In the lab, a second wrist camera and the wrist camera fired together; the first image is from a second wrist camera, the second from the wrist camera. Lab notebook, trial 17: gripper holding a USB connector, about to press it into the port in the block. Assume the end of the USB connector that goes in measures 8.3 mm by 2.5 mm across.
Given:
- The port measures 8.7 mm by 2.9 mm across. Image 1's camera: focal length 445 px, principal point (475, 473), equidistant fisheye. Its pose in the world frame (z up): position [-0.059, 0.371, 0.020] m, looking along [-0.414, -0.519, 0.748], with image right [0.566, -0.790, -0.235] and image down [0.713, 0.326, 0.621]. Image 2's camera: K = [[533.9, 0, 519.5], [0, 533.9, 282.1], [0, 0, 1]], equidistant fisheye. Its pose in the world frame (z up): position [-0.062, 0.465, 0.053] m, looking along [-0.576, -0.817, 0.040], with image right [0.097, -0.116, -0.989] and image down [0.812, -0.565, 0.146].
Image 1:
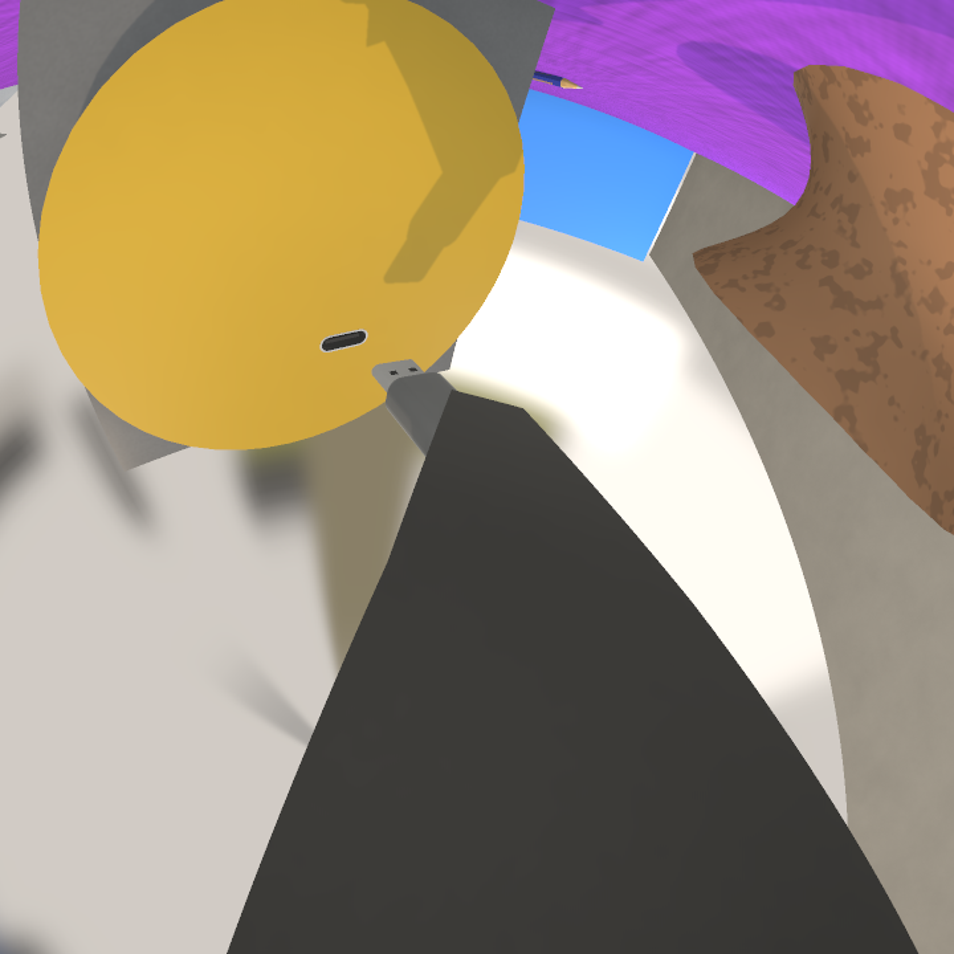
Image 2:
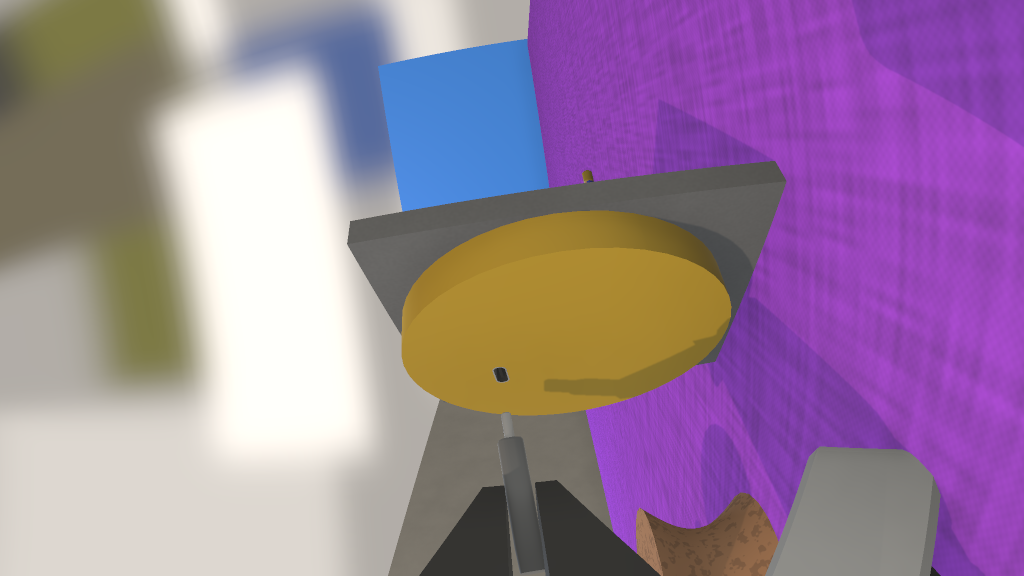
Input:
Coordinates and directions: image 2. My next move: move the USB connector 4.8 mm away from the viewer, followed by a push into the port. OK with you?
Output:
Not yet. That move goes the wrong way. Swing the USB connector's rear end 4° to the left, pivoting on its tip. Turn it 5° anticlockwise, as seen from its rear end. Move the USB connector 4.8 mm toward the viewer. Then push it straight in.

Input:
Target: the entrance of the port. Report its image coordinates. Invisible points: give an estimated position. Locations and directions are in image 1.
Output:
(344, 340)

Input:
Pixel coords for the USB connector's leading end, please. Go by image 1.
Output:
(392, 367)

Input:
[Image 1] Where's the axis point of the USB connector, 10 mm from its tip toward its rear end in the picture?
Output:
(422, 400)

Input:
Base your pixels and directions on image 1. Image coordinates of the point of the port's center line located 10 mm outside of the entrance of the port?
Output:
(367, 372)

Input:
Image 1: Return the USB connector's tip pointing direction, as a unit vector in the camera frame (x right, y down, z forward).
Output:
[-0.58, -0.67, 0.46]

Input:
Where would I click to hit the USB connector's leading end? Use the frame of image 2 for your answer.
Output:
(506, 417)

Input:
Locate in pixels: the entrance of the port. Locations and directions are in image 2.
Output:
(501, 374)

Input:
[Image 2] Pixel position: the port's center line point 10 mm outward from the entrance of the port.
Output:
(504, 411)

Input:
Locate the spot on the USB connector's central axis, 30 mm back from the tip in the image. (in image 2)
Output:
(526, 533)

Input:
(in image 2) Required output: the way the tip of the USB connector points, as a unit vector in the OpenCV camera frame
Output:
[-0.16, -0.80, 0.57]

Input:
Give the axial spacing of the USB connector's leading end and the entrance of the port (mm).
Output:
9.9 mm

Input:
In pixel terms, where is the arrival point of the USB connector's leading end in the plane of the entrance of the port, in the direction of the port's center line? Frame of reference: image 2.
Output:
(503, 382)

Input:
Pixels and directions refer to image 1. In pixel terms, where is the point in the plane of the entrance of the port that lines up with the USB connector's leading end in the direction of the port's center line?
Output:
(367, 336)

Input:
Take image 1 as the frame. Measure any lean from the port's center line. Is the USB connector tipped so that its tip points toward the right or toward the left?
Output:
Its tip points toward the left.

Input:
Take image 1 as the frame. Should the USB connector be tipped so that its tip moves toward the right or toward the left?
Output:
Its tip should move toward the right.
